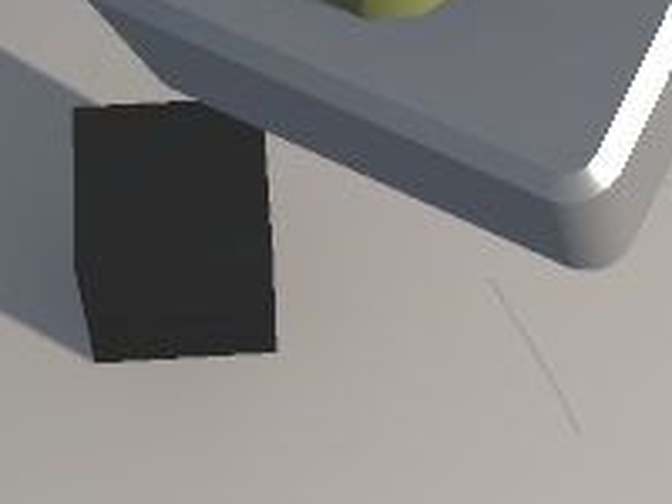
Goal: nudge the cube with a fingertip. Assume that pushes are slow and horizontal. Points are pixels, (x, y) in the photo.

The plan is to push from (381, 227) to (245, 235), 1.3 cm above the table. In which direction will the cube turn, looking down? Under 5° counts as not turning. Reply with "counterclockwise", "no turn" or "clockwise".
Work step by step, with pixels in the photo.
In the photo, it goes mostly left.
The center of mass is at (177, 232). Projected to the push's height, it's at (177, 239).
The push's line passes through the center of mass.
Pushing left, through the center of mass, slides it with almost no turn.
Answer: no turn
